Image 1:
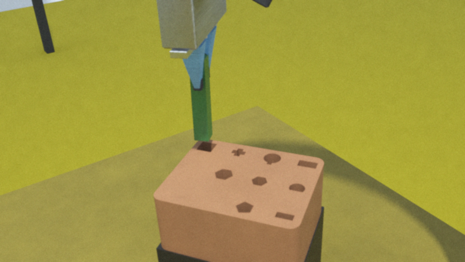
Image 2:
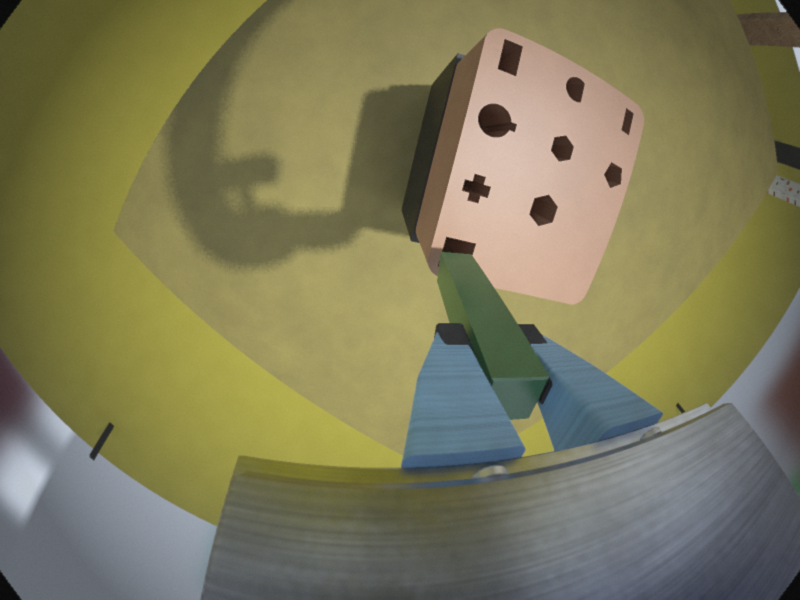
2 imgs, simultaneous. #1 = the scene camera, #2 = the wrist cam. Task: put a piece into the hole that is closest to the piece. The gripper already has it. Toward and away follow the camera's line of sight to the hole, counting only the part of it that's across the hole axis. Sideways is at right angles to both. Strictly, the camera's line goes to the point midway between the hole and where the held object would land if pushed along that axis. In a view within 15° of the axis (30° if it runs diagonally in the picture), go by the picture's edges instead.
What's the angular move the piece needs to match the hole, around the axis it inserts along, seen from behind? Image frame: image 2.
9 degrees clockwise
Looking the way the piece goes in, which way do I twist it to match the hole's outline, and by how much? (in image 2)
Clockwise, 9°
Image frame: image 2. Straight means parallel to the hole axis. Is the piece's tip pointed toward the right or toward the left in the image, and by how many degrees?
Toward the right, 2°
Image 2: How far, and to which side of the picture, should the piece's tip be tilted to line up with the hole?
2° to the left
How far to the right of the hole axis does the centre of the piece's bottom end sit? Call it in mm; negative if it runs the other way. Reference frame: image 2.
-4.4
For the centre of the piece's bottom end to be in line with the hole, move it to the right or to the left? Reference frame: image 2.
Right
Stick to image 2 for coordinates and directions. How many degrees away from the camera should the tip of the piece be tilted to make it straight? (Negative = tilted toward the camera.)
-2°
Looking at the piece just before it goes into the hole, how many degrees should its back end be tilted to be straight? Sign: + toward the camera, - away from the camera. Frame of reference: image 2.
-2°
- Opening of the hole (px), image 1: [206, 146]
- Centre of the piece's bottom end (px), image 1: [203, 137]
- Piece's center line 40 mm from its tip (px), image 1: [201, 100]
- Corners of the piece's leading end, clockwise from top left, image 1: [198, 133], [212, 134], [208, 141], [194, 140]
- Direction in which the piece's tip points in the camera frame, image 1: [0.03, 0.89, 0.46]
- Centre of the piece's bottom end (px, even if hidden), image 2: [453, 267]
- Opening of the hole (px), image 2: [457, 255]
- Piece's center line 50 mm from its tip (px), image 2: [480, 325]
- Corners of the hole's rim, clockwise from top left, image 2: [446, 236], [476, 243], [466, 272], [437, 266]
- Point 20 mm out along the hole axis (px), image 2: [467, 270]
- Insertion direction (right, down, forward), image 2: [-0.06, -0.48, 0.88]
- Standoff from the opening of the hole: 8.4 mm
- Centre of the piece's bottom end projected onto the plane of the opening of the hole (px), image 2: [450, 261]
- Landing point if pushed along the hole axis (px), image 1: [204, 144]
